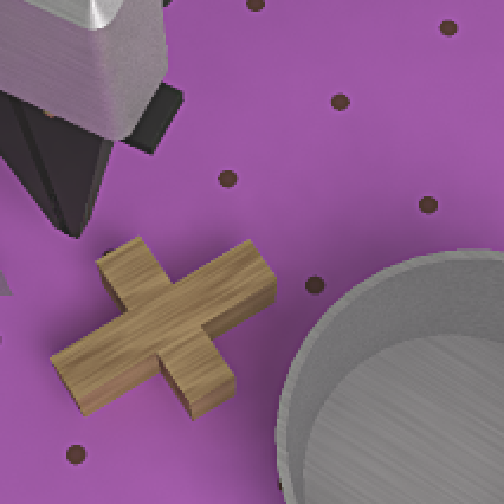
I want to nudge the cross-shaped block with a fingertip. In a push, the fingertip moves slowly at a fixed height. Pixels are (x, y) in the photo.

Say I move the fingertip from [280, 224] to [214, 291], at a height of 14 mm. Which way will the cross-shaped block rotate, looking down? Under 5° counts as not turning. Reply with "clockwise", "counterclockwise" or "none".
none
